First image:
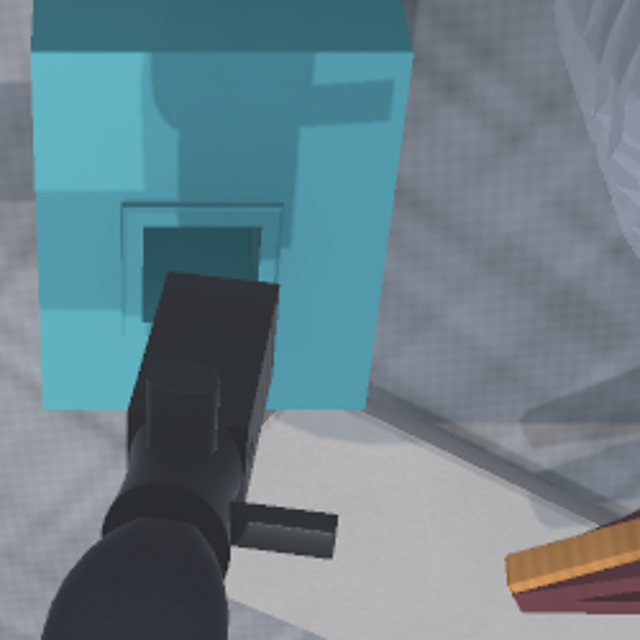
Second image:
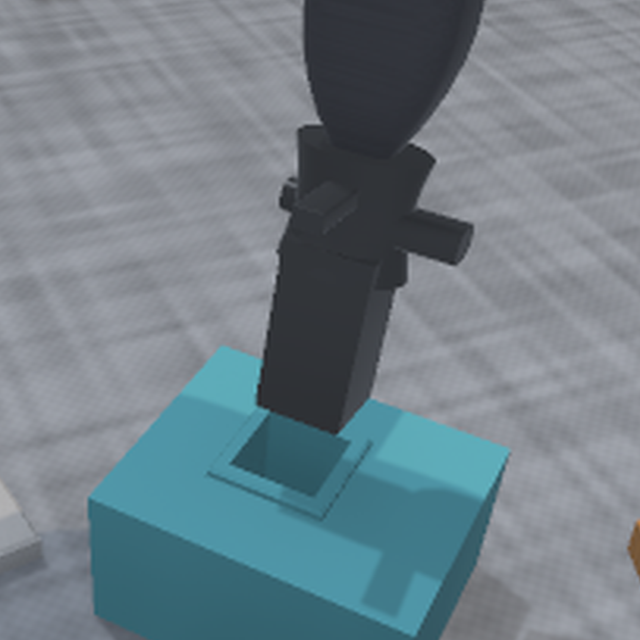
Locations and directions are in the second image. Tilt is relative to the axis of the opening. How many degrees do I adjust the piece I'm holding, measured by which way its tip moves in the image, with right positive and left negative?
4°
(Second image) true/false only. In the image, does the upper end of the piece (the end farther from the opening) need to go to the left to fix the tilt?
true
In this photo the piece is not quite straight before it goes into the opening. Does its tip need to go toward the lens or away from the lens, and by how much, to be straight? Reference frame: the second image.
Away from the lens, 11°
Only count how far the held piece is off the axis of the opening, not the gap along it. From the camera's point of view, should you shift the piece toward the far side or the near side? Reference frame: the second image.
The far side
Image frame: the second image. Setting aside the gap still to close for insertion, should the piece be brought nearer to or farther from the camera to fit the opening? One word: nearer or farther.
farther
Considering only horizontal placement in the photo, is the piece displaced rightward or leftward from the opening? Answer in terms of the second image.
It's displaced rightward.
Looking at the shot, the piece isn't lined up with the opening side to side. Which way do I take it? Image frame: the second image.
Left
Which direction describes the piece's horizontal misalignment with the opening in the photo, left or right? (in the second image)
Right
